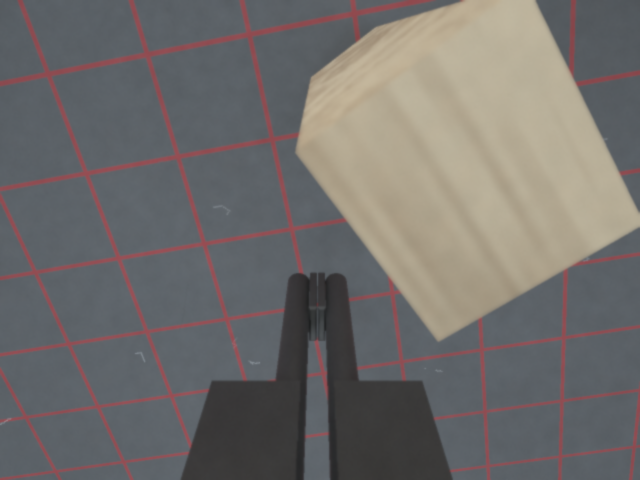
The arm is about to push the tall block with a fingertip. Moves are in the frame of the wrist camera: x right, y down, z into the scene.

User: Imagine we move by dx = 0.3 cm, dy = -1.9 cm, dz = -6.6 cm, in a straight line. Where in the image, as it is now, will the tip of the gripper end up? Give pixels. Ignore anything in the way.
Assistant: (333, 195)

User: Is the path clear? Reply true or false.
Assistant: false
